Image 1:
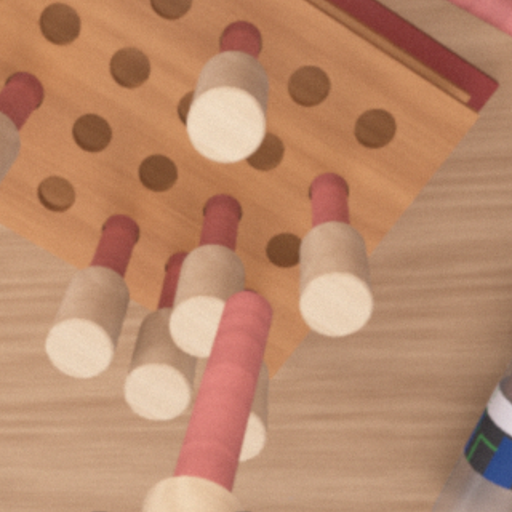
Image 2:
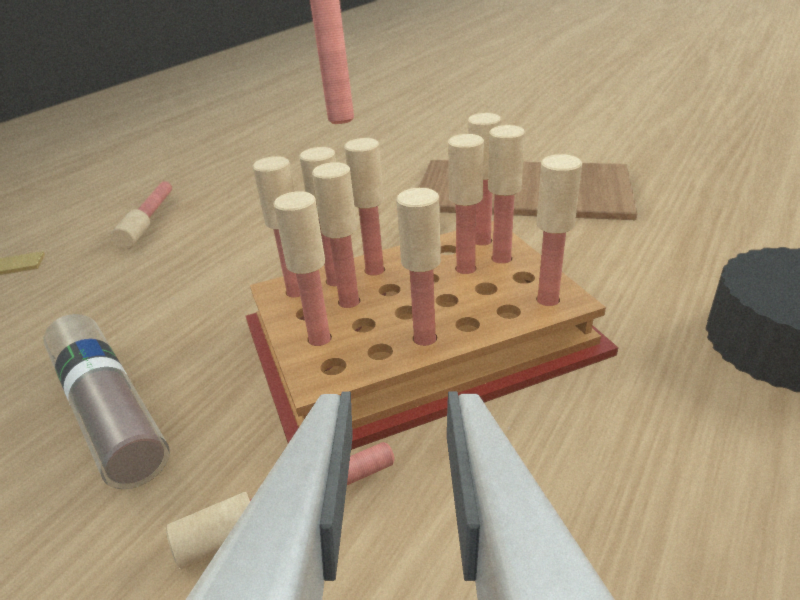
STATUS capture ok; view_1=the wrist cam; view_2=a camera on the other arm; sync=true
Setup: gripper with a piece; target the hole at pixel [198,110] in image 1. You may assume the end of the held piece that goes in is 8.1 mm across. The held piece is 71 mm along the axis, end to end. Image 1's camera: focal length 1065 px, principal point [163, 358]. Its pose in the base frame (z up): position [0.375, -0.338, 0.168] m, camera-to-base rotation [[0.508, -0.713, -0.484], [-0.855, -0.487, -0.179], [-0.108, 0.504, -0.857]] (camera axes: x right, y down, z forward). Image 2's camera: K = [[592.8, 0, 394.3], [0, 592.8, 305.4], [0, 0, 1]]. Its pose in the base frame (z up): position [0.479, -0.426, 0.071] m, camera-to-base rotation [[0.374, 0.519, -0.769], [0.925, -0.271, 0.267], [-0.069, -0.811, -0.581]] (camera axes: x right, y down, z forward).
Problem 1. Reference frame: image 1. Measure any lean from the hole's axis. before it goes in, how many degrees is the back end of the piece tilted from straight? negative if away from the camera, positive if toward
-8.0°
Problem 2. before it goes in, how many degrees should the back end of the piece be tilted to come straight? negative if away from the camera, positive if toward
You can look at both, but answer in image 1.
+8.0°
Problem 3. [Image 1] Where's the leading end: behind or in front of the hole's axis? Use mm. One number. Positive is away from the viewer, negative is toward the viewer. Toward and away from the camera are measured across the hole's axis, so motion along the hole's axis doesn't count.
6
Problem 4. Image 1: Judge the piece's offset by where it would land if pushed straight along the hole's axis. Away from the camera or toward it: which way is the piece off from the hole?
away
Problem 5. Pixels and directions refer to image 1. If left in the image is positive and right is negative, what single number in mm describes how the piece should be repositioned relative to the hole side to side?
+16 mm
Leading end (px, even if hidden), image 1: [249, 308]
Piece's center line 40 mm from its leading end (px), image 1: [204, 475]
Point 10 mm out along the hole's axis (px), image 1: [194, 124]
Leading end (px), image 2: [341, 122]
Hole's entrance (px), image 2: [406, 312]
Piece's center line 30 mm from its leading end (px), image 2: [326, 14]
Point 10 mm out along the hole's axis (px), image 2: [404, 291]
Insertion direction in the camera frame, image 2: [0.07, 0.81, 0.58]
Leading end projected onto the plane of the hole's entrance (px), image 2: [366, 325]
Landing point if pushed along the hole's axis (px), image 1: [262, 147]
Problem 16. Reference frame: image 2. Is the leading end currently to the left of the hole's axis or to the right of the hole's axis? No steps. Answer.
Left
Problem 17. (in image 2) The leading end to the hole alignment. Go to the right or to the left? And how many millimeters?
Right, 16 mm
